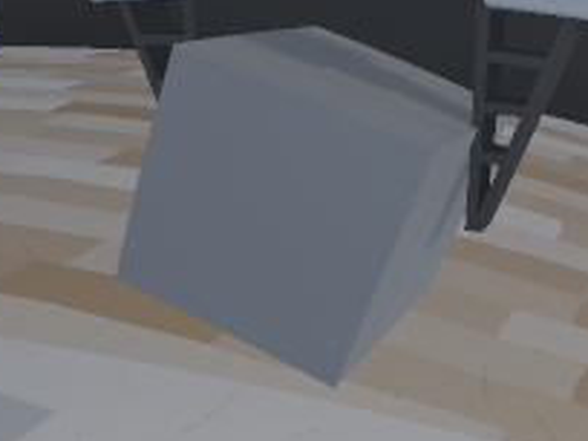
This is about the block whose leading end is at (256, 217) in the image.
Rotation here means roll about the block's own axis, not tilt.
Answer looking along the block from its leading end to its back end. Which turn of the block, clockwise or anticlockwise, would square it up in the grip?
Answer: Anticlockwise
